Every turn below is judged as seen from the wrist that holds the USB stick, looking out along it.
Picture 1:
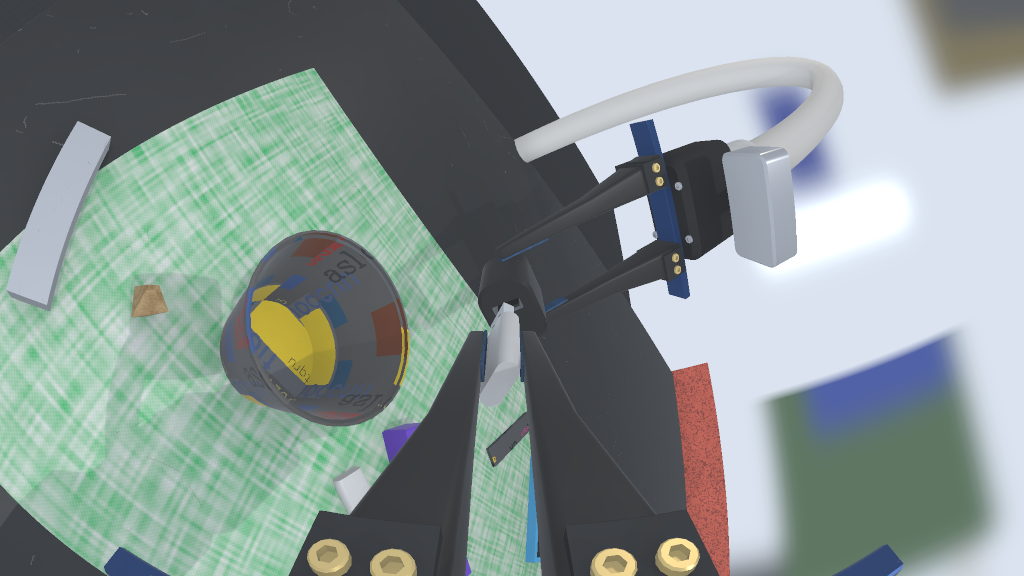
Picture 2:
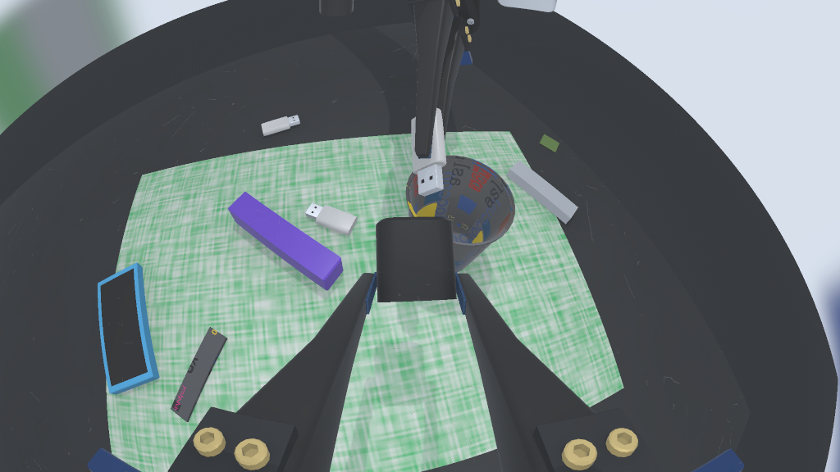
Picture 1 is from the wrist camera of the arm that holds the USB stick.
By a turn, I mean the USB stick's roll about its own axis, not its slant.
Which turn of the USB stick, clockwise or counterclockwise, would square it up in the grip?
counterclockwise
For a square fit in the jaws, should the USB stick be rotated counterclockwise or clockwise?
counterclockwise
